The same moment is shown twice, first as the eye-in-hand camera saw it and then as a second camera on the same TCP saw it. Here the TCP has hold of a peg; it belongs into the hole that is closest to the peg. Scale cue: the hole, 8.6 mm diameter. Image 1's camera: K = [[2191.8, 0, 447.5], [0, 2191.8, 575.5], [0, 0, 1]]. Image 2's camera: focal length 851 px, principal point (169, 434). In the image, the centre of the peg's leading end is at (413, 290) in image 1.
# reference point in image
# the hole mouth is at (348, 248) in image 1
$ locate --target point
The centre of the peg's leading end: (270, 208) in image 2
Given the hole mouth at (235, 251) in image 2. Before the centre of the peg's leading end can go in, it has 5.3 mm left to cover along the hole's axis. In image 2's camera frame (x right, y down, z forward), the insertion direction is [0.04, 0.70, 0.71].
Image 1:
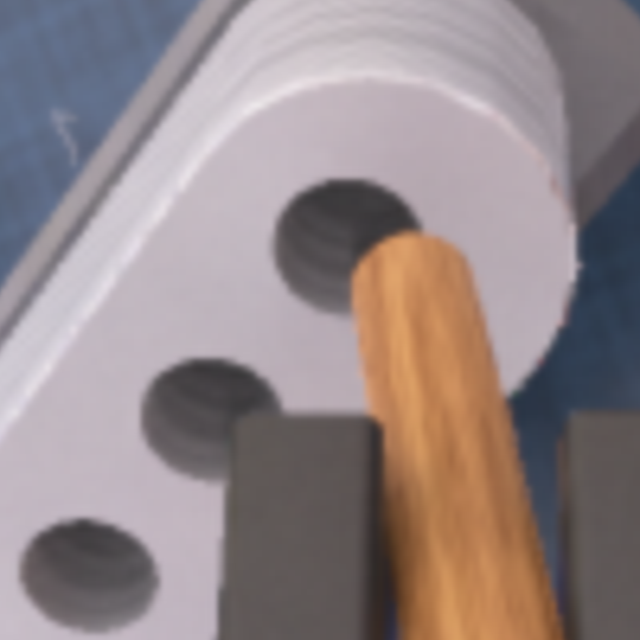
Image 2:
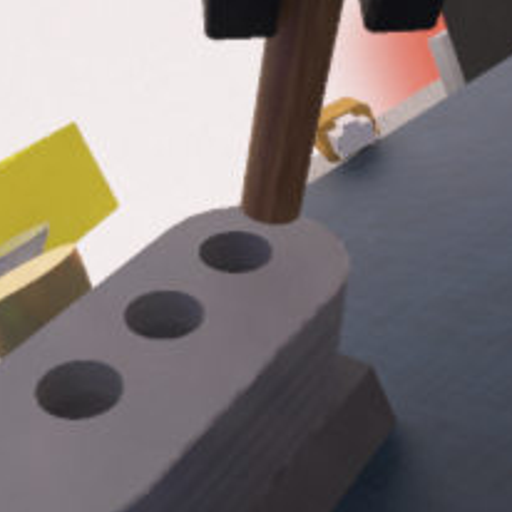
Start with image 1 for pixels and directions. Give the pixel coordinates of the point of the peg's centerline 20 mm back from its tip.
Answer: (452, 489)
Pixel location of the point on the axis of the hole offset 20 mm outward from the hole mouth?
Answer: (330, 434)
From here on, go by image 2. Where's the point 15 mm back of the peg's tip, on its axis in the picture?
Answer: (294, 73)
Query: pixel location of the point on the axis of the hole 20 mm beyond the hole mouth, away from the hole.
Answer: (239, 78)
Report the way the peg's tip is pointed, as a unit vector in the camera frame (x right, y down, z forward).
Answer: [-0.07, 0.70, 0.71]
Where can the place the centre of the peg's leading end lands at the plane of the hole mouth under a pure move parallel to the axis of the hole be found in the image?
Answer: (267, 249)
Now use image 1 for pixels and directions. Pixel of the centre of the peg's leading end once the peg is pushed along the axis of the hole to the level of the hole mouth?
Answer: (415, 245)
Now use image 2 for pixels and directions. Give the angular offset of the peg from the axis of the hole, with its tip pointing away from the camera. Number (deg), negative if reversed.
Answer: -1
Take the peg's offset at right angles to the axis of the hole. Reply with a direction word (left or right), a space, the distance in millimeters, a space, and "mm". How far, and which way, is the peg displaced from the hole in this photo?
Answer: right 3.7 mm
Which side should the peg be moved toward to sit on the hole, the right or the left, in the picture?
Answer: left
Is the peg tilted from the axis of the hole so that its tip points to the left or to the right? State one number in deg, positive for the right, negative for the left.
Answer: -6
